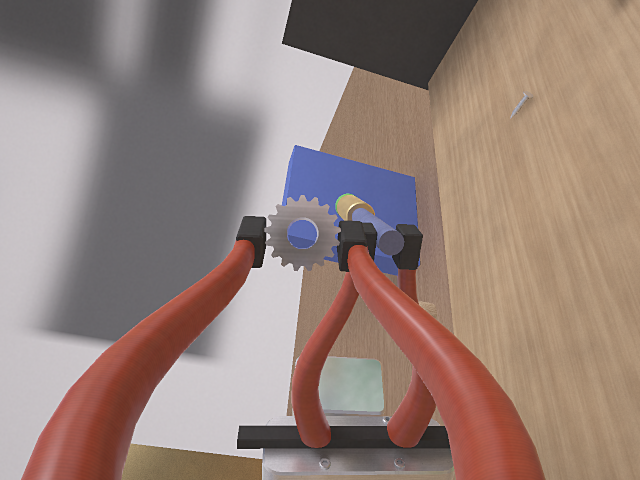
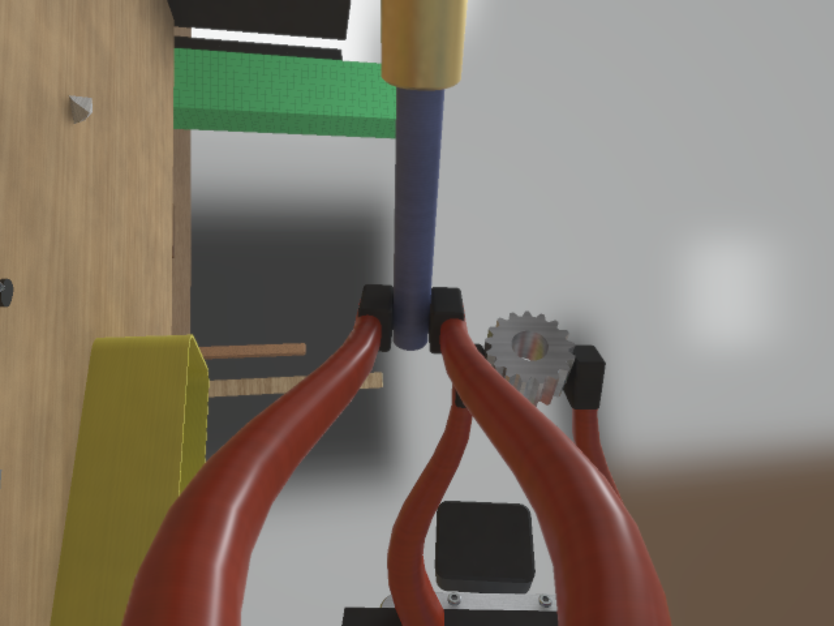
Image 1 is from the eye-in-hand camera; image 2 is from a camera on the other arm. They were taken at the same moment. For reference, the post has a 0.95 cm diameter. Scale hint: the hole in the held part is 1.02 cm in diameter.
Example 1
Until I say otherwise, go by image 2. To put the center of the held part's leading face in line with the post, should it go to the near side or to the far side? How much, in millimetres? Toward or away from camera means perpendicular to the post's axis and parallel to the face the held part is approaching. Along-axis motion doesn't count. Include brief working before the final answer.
Image 2: leading end at [529, 345], post at [410, 338]
Image 1: leading end at [302, 234], post at [391, 242]
Let g be the gap along the axis, d the offset away from image 2's camera, and s the offset to the right in image 2
s ≈ 32.2 mm
In image 2 it looks 0.4 mm out along the axis: 0.76 g - 0.65 d + 0.1 s = 0.4
In image 1 it looks 17.7 mm across the axis (down is positive): -0.7 d + 0.71 s = 17.7
Solving: g = 2.6 mm, d = 7.4 mm
Final answer: 7.4 mm to the near side
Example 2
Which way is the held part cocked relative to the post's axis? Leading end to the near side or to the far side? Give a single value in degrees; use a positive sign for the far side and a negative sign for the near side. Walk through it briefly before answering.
Leading end at [529, 345]
10 mm back along its center line: [524, 366]
If it were straight, that would be at [524, 371]
The difference has a component of 5.0 px to the far side
At about 2.39 px/mm, that's 5.0 / 2.39 = 2.1 mm
Its tail end leans asin(2.1 / 10) = 12° that way, so its leading end points to the near side
Final answer: -12
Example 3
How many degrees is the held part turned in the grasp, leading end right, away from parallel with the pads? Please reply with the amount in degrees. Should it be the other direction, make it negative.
0
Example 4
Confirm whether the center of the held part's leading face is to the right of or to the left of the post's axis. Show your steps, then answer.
Leading end at [529, 345], post at [410, 338]
Gap along the axis ≈ 2.7 mm
Pushed straight on, it lands at [531, 337]
Its miss has a component of 120.1 px right
Scale that way ≈ 3.74 px/mm
Offset = 120.1 / 3.74 = 32.1 mm
Final answer: right
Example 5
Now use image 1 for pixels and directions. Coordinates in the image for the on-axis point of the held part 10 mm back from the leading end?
[302, 233]
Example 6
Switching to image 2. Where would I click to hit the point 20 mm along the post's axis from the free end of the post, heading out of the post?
[408, 391]
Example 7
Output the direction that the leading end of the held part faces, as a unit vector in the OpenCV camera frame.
[-0.01, -0.65, -0.76]
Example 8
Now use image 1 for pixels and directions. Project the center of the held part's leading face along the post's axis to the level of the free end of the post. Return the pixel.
[302, 232]
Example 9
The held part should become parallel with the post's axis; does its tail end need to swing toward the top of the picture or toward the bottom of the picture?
down
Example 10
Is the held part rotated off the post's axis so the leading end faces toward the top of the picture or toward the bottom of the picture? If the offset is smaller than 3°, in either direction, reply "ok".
down
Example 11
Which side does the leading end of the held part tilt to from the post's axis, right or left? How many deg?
2° right
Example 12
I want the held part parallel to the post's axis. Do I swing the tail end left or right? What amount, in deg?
2° right
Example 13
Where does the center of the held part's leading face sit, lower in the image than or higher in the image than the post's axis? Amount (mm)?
4.2 mm higher
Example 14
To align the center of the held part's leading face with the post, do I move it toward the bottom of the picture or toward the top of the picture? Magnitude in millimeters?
4.2 mm down
